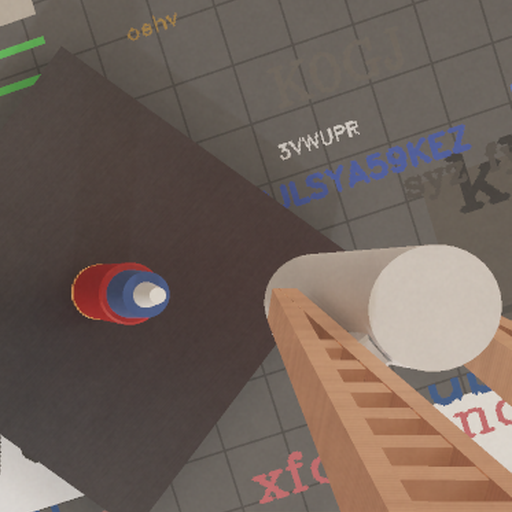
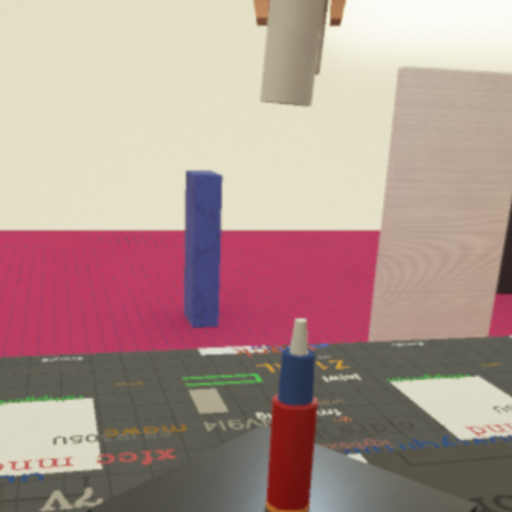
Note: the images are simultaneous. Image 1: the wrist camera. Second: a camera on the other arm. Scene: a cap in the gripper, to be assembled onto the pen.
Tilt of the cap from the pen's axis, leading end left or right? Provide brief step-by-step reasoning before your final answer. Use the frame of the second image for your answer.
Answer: Leading end at [285, 104]
20 mm back along its center line: [294, 28]
If it were straight, that would be at [289, 28]
The difference has a component of 4.2 px right
At about 3.55 px/mm, that's 4.2 / 3.55 = 1.2 mm
Its back end leans asin(1.2 / 20) = 3° that way, so its leading end points left
=> left
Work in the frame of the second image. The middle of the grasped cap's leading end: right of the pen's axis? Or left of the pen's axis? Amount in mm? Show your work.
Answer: Leading end at [285, 104], pen at [301, 320]
Gap along the axis ≈ 64.9 mm
Pushed straight on, it lands at [273, 318]
Its miss has a component of 27.9 px left
Scale that way ≈ 3.08 px/mm
Offset = 27.9 / 3.08 = 9.1 mm
=> left, 9.1 mm
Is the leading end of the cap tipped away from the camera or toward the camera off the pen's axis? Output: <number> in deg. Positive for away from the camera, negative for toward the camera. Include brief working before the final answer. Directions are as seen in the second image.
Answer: If it were straight, the cap would be seen about 91° from end-on
It's seen about 91° from end-on
Its back end leans 91 - 91 = 0°
=> 0
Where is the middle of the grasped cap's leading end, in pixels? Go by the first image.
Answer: [312, 301]
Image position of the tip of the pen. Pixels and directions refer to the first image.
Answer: [157, 295]
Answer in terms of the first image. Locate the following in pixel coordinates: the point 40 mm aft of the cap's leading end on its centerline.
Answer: [418, 307]
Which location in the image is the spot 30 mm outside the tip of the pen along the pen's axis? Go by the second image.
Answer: [307, 226]
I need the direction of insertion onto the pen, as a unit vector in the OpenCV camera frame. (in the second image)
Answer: [-0.04, 0.93, 0.36]
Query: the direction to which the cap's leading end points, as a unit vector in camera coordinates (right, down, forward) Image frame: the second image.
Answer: [-0.10, 0.93, 0.36]
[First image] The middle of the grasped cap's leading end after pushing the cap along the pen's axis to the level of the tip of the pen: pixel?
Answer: [198, 295]
